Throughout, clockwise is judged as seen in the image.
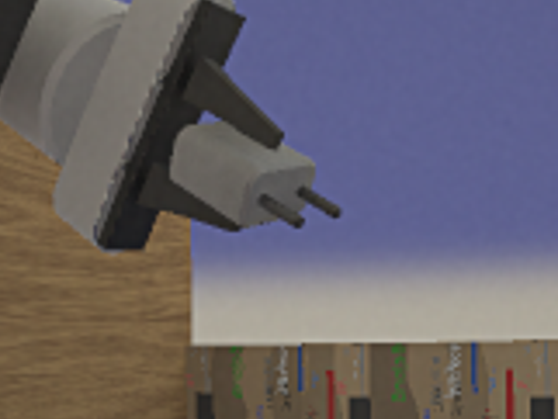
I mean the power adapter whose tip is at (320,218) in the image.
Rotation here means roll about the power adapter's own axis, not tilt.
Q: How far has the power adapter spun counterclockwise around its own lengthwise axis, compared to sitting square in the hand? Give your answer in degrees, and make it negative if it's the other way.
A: +16
